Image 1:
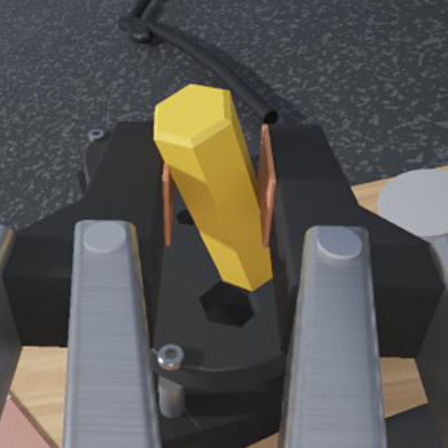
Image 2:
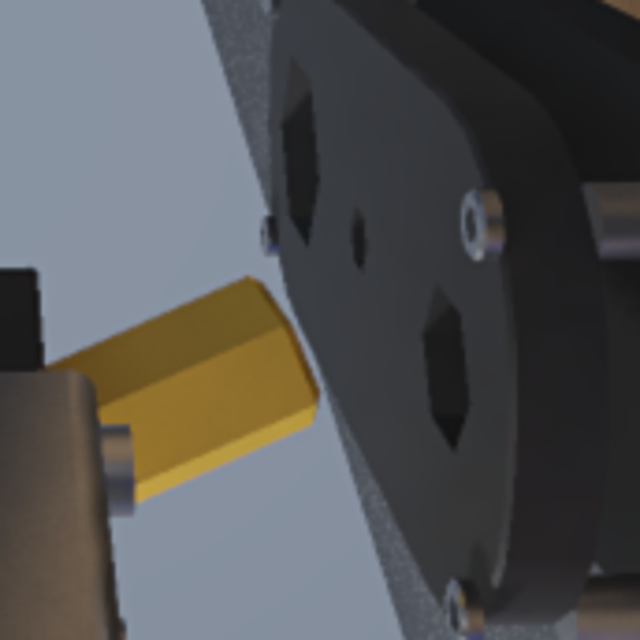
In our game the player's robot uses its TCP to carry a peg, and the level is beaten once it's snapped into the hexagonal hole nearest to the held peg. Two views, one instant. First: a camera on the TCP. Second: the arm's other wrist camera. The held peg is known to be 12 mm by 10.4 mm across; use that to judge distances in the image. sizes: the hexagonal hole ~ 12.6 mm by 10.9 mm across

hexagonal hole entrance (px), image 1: (229, 303)
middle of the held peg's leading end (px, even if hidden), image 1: (251, 264)
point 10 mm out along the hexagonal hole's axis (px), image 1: (232, 267)
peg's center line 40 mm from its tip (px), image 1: (191, 113)
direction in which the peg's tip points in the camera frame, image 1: [0.28, 0.59, 0.76]
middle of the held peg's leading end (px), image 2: (290, 345)
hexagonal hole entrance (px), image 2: (445, 367)
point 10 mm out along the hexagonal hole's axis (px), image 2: (308, 371)
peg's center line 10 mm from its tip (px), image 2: (164, 401)
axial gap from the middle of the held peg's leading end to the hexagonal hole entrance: 11.8 mm
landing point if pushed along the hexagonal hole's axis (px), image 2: (454, 340)
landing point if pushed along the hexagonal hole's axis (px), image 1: (246, 307)
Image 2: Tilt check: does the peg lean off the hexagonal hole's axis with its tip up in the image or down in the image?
up
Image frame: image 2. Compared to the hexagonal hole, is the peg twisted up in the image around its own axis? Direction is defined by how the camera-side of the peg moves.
no
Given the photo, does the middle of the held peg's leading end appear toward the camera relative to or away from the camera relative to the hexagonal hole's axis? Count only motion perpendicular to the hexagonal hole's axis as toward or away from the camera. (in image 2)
toward
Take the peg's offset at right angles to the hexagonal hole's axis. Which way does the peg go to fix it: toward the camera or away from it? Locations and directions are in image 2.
Away from the camera, 2.9 mm.
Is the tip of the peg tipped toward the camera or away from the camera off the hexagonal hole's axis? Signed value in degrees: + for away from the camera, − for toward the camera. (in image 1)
17
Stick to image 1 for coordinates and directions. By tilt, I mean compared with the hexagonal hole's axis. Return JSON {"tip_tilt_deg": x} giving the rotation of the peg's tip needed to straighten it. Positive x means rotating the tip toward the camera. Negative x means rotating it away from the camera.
{"tip_tilt_deg": 17}
